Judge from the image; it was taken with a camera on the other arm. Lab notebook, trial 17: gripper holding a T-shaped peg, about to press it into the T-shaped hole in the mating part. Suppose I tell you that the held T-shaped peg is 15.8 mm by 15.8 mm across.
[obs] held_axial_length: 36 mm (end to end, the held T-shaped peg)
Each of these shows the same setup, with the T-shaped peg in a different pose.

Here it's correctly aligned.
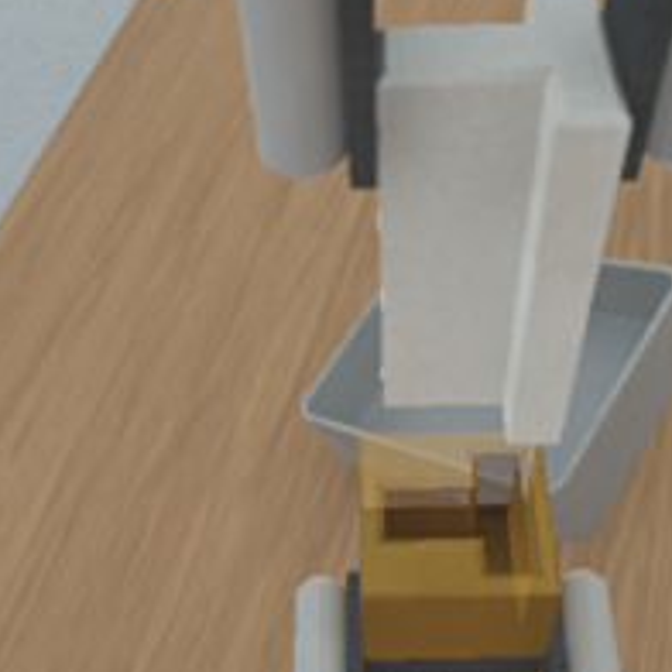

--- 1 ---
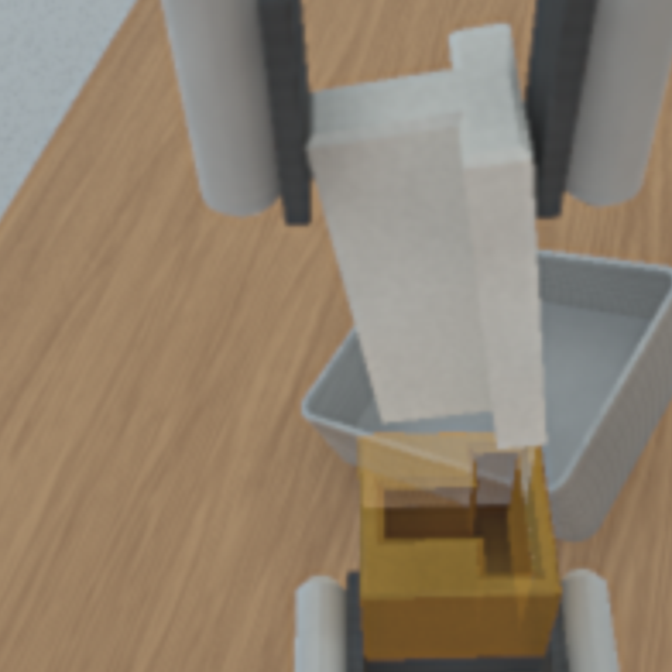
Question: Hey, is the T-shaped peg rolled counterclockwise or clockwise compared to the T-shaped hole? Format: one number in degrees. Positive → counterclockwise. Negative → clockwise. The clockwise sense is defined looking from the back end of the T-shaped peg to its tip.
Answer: 0
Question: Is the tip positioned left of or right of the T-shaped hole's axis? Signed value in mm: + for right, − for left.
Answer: -0.5
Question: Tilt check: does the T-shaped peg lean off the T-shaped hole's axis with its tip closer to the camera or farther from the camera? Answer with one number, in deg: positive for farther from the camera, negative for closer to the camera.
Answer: 1

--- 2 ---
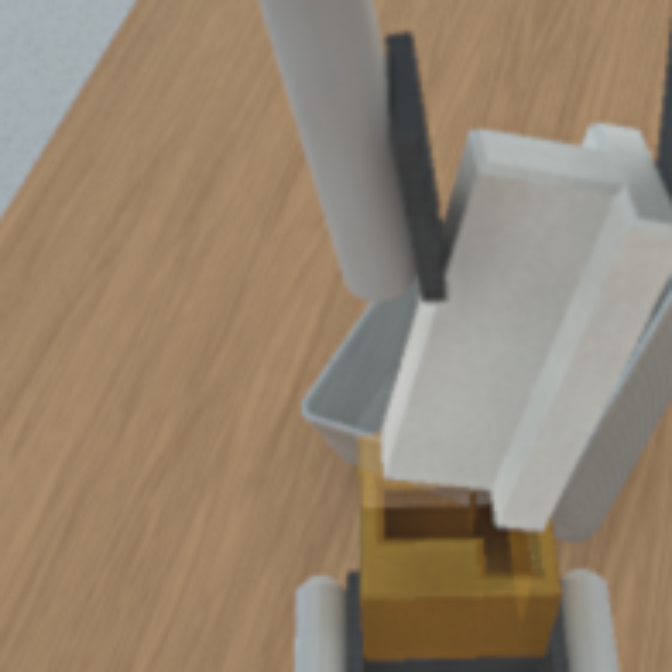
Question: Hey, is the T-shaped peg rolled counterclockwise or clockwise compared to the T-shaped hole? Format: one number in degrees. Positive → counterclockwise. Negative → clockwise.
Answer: 0
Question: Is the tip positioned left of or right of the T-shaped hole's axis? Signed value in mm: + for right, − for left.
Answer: -0.2
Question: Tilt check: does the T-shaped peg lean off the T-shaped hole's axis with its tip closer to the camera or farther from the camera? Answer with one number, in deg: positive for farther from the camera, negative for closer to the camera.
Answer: -11

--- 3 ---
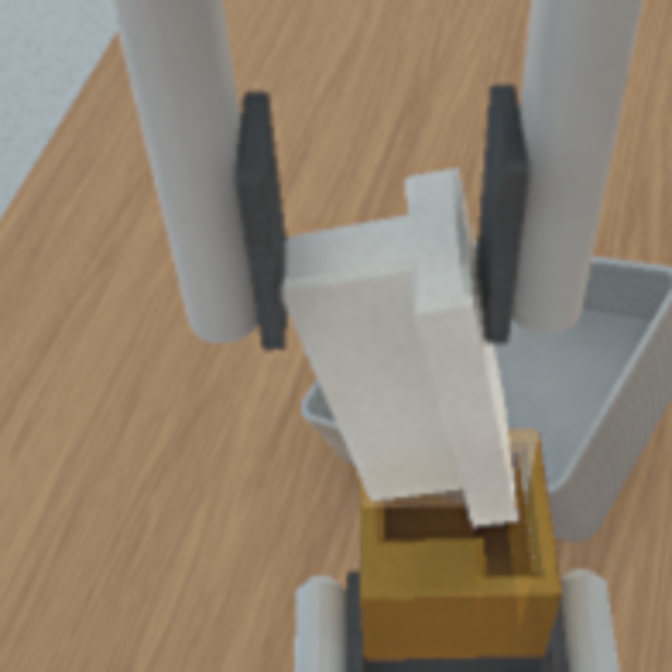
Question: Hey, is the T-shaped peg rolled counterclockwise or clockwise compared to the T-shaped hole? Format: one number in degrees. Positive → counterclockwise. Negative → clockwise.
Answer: 0
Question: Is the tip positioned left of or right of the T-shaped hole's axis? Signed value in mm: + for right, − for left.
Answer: -1.9
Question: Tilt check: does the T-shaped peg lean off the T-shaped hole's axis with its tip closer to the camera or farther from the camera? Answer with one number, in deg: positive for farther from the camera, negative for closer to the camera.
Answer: 2

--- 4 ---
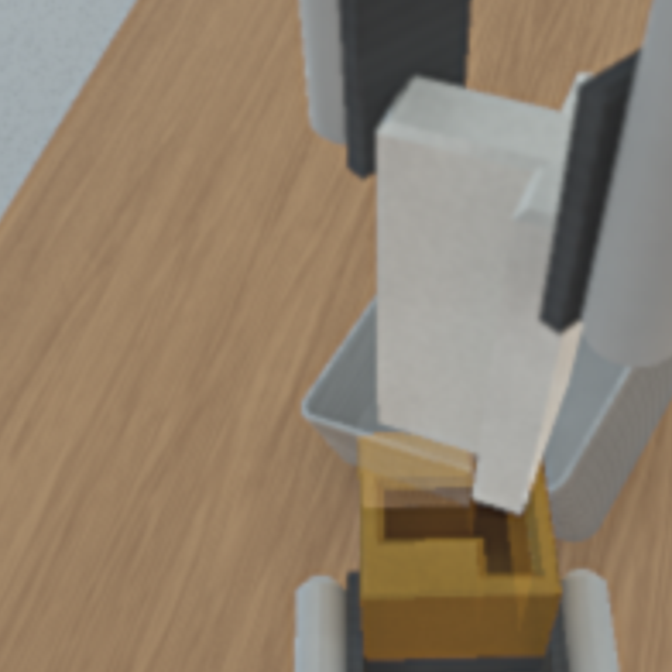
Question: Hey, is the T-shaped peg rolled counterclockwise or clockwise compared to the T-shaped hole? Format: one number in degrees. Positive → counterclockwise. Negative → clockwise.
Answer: -23
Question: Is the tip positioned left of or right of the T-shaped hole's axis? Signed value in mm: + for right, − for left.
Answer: 0.4
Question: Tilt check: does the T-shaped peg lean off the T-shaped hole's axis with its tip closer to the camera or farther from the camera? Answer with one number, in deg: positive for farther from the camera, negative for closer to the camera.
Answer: 2

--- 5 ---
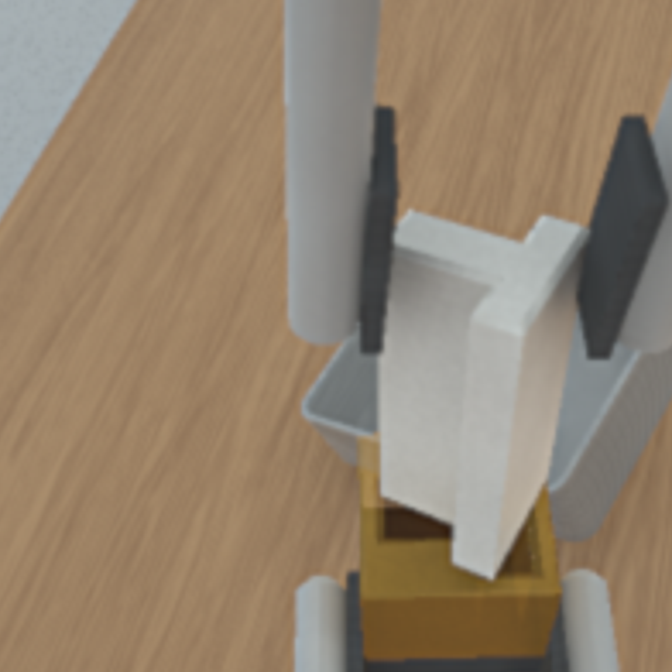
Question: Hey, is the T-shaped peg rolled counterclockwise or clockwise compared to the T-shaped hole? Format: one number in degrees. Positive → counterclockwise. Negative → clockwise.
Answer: -29
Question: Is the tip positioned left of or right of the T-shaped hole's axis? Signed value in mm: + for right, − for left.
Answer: 0.0
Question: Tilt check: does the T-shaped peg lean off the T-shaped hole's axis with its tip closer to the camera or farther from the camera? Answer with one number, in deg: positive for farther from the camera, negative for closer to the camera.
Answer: -6

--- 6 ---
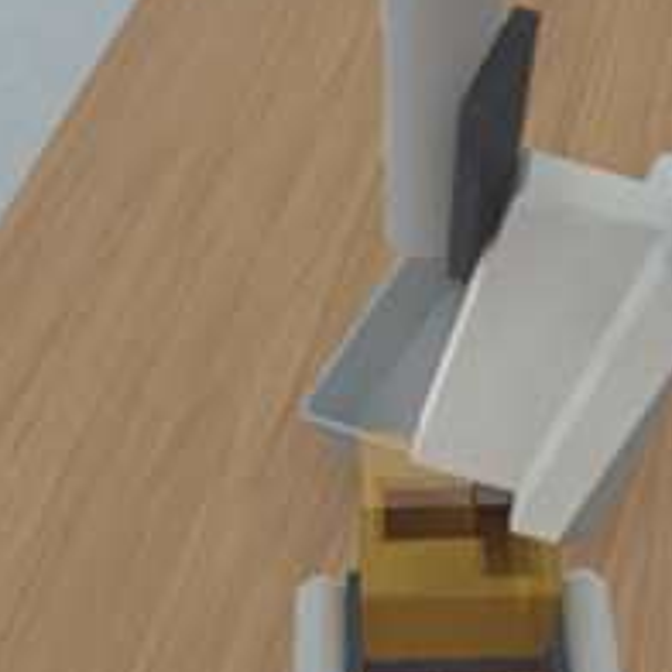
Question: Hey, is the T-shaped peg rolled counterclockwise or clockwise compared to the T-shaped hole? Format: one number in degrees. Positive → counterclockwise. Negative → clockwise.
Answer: -13
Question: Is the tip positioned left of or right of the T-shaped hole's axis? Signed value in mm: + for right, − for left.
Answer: 3.1
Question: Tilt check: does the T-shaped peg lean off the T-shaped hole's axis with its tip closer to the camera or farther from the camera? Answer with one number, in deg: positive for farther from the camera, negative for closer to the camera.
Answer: -2

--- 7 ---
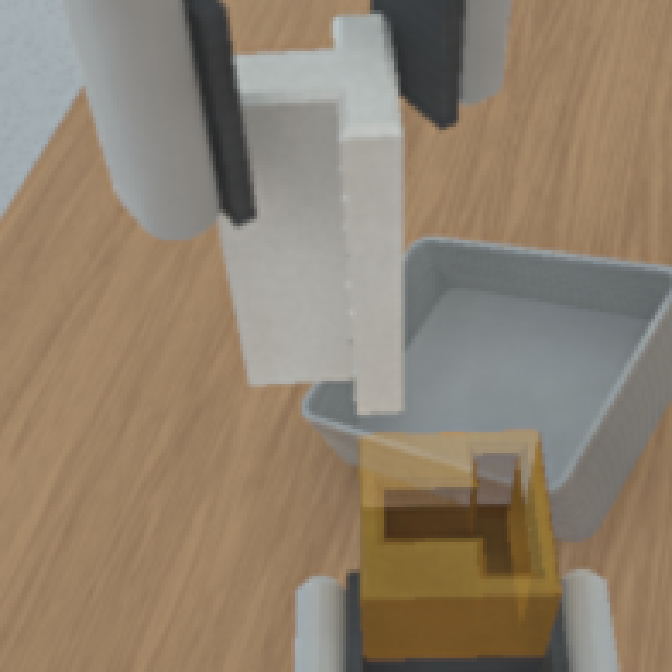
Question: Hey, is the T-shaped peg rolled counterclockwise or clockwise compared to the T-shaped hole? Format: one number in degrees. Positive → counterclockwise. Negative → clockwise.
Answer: 3
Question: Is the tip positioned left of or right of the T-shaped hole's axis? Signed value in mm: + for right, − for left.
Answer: -14.5
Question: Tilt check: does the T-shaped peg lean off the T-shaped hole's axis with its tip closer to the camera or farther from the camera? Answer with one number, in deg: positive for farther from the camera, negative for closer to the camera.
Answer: 0
